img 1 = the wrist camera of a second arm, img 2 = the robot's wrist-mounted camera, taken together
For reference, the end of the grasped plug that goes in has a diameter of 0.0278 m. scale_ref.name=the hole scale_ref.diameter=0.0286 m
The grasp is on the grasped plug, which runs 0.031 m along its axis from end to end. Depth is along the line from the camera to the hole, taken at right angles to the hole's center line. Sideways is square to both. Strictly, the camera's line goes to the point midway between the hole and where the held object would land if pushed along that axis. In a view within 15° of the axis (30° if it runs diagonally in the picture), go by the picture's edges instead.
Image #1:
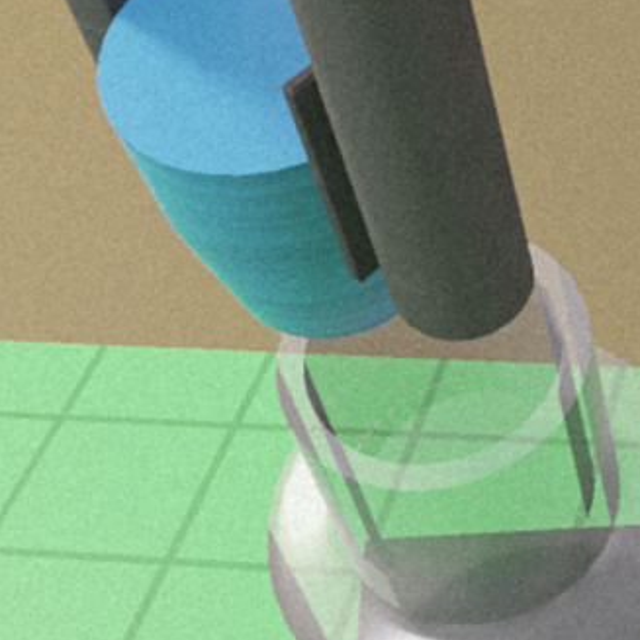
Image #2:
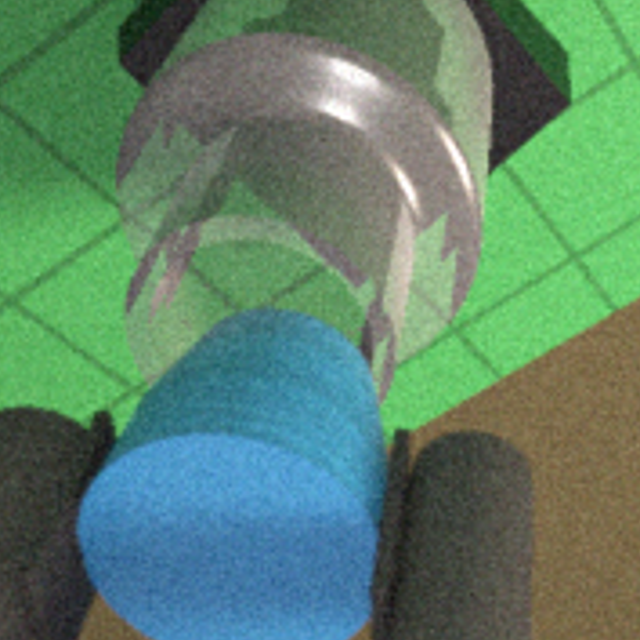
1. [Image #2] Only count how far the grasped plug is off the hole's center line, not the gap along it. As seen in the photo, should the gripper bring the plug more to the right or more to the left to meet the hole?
It should bring it more to the left.
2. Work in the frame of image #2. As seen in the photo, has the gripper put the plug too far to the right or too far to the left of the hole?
It has put it too far to the right.
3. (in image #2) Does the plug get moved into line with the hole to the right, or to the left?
left
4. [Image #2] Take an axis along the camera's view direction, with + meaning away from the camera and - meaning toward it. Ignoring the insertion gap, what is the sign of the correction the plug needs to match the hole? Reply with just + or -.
+
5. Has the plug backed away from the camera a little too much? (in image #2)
No
